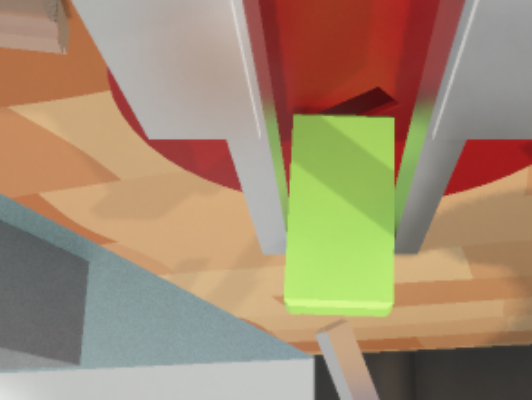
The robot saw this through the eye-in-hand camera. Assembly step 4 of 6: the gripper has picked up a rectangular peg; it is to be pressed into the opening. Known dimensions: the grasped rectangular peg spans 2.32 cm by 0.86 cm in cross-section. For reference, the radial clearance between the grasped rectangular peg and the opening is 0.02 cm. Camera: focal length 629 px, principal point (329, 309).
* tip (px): (343, 122)
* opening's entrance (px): (347, 114)
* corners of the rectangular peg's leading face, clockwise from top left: (298, 113), (389, 116), (386, 131), (300, 128)
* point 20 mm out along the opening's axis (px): (348, 193)
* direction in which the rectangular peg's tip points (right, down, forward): [0.03, -0.96, 0.27]
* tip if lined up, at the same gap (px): (347, 121)
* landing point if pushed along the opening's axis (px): (343, 115)
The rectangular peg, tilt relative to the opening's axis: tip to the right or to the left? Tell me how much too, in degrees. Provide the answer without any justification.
right, 2°
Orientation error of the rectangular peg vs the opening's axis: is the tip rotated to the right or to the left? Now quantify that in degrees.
right, 2°
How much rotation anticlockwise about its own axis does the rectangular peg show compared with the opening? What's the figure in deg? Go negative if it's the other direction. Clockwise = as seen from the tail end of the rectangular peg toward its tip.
-38
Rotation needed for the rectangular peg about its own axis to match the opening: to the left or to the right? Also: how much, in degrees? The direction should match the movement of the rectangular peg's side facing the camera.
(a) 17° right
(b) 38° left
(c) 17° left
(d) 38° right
b
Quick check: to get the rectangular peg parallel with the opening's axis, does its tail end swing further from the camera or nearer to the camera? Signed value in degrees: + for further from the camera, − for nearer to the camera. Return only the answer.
2
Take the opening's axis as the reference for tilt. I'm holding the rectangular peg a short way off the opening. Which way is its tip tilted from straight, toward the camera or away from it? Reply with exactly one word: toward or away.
away
